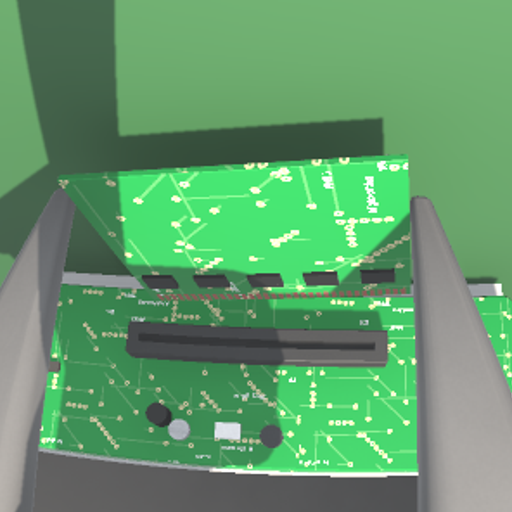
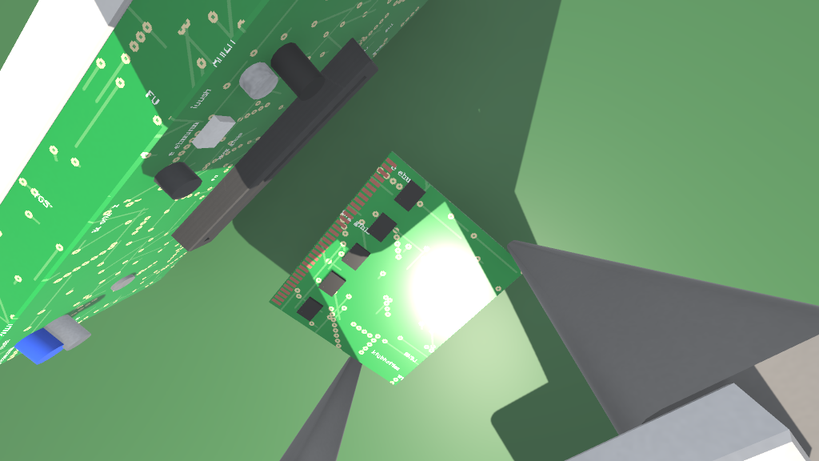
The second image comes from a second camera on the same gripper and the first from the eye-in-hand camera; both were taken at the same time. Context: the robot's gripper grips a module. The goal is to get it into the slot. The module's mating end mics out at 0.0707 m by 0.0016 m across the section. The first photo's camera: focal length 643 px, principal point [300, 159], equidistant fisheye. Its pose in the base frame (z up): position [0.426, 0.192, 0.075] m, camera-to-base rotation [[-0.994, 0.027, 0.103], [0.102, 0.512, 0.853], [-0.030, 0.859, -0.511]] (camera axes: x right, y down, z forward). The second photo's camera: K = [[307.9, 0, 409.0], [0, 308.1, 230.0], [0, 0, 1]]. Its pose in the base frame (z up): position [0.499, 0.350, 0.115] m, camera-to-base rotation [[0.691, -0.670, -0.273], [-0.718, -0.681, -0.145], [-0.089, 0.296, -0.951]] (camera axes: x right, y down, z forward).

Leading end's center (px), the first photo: [277, 296]
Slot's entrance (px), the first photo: [255, 343]
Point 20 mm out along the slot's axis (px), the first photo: [249, 325]
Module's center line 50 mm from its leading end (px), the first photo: [232, 196]
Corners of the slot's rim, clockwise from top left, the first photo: [140, 332], [373, 341], [373, 350], [139, 341]
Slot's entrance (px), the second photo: [278, 166]
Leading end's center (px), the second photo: [324, 233]
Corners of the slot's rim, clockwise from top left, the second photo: [363, 76], [365, 78], [210, 238], [204, 240]
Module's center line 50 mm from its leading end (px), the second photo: [435, 316]
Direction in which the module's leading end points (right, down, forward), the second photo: [-0.76, -0.61, -0.21]
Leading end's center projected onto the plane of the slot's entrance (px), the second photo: [274, 180]
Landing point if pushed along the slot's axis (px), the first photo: [281, 320]
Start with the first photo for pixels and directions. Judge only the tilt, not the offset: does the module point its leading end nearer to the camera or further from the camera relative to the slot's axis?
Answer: Nearer
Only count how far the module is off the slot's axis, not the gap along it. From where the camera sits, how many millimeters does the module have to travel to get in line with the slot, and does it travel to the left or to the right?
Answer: 9.3 mm, to the left
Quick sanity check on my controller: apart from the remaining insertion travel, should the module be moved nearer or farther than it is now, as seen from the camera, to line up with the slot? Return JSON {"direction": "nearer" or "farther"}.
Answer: {"direction": "nearer"}
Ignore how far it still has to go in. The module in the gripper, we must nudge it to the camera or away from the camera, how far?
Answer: To the camera, 5.2 mm.
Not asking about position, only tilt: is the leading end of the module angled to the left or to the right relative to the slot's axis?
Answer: Right
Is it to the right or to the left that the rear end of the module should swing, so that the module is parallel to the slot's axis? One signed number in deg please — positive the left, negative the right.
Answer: -7
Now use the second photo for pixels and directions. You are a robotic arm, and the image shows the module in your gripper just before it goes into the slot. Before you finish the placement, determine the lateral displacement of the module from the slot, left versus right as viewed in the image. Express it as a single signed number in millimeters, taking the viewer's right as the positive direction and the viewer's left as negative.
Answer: -3.6 mm
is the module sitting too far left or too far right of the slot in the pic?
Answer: too far left
